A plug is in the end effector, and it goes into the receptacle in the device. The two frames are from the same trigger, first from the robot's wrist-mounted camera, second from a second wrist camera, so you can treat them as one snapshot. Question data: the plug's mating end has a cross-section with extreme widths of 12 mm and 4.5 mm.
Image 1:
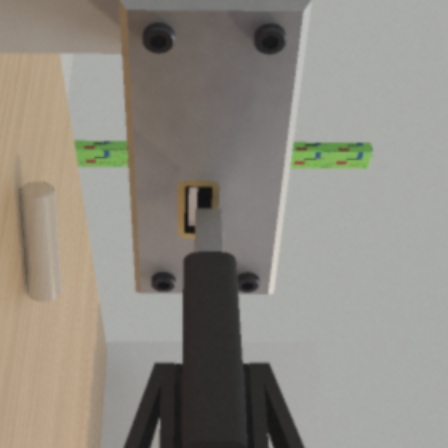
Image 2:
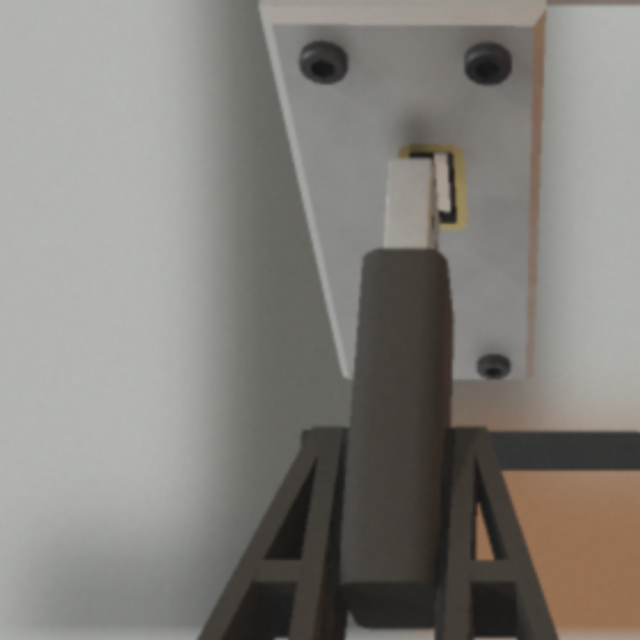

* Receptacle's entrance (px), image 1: (198, 210)
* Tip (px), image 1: (207, 233)
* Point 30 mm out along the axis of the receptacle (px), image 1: (199, 363)
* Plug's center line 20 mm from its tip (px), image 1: (210, 325)
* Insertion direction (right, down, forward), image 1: [0.00, -0.68, 0.74]
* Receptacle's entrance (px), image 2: (434, 188)
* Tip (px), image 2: (415, 190)
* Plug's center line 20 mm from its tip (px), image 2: (406, 358)
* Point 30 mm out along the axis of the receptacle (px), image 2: (420, 429)
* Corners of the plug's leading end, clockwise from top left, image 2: (389, 157), (432, 157), (440, 221), (399, 221)
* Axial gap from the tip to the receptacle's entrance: 3 mm
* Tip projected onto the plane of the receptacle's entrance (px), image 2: (416, 171)
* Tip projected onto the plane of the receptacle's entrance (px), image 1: (207, 221)

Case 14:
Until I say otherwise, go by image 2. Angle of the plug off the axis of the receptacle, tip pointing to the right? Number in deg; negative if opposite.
-1

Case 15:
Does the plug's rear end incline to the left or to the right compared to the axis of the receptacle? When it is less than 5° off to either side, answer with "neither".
neither

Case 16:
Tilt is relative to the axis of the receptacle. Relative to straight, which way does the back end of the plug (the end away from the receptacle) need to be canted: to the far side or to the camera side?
Camera side

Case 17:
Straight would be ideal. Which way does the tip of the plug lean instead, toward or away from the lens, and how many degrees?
Toward the lens, 5°

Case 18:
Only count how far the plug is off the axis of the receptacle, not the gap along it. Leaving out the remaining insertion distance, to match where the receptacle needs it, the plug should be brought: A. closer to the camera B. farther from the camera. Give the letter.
B

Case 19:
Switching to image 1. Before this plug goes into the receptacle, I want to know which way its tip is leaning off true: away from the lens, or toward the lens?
Away from the lens

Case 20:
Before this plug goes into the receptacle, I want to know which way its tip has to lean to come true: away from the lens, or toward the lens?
Toward the lens
